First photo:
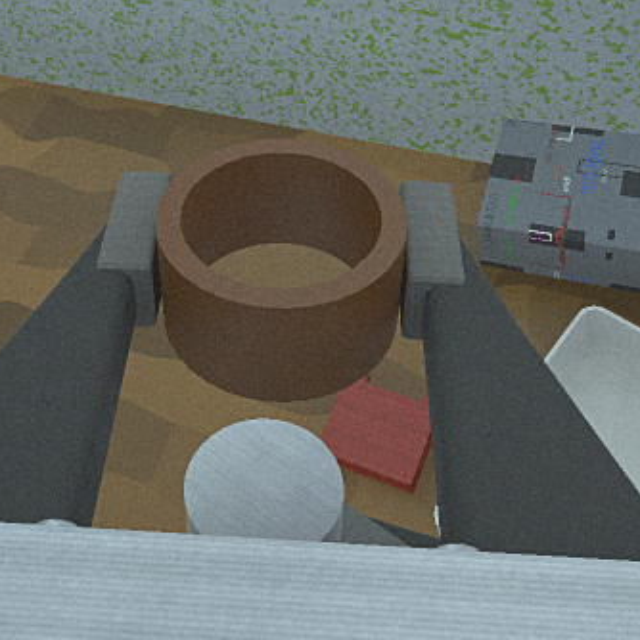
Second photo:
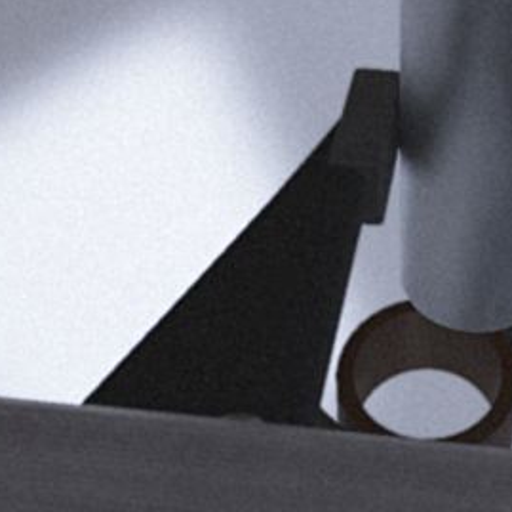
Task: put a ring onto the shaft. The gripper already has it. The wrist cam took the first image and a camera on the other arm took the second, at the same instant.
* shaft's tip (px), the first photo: [263, 485]
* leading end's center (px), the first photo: [280, 307]
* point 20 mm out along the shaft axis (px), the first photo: [262, 398]
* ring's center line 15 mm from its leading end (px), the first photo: [280, 227]
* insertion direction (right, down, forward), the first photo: [0.02, 0.82, 0.57]
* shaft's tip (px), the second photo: [475, 269]
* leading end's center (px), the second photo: [427, 370]
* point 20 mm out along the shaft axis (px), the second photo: [470, 352]
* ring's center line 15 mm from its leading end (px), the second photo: [426, 423]
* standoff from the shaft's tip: 0.0297 m
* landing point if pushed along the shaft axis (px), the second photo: [430, 250]
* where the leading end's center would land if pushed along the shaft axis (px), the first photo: [279, 441]
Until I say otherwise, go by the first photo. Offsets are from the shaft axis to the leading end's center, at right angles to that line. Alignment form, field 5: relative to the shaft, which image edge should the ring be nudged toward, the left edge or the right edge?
Left edge
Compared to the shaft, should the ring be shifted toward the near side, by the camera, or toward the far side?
Toward the near side, 7.7 mm.
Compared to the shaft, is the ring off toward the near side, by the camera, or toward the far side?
Toward the far side, 7.7 mm.
